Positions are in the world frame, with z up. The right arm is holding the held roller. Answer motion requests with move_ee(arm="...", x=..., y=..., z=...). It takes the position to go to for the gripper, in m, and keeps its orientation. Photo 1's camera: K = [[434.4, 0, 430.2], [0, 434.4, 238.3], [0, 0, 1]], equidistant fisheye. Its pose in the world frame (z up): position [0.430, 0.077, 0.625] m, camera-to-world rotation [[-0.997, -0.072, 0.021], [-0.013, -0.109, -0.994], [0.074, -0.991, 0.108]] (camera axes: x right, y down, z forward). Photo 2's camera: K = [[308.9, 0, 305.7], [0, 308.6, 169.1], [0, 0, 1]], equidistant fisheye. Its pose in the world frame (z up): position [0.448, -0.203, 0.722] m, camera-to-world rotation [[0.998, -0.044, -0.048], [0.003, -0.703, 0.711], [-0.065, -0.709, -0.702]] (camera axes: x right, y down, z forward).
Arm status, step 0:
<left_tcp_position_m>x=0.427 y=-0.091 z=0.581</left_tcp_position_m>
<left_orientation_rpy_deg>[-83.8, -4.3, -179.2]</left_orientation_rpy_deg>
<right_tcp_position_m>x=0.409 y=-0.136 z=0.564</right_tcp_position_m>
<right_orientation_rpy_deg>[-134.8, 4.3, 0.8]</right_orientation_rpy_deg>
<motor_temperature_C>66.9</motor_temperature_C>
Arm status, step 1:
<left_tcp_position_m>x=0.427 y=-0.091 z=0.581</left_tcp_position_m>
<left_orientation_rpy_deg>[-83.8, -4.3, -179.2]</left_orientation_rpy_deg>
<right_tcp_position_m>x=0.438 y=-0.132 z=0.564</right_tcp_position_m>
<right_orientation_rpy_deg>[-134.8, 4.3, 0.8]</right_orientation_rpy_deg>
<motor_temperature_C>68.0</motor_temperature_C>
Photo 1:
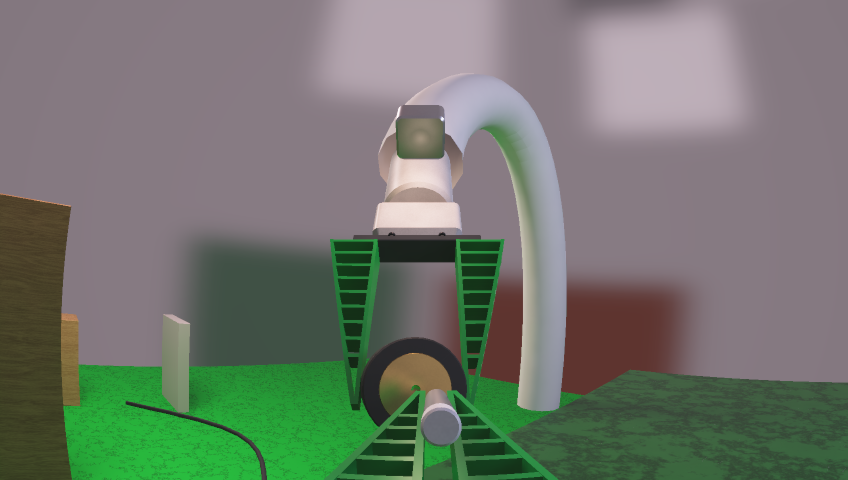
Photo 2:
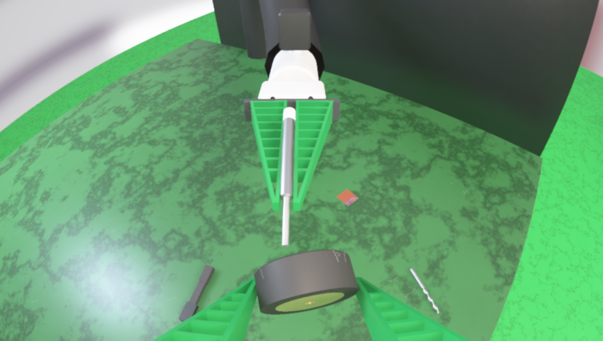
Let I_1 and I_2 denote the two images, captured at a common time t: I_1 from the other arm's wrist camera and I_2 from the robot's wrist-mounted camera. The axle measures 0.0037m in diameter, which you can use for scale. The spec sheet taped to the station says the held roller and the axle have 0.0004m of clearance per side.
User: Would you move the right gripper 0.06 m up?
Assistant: move_ee(arm="right", x=0.438, y=-0.132, z=0.624)
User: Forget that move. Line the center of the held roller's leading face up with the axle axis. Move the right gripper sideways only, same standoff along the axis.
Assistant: move_ee(arm="right", x=0.429, y=-0.132, z=0.563)
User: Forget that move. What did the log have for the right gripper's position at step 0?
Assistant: x=0.409 y=-0.136 z=0.564
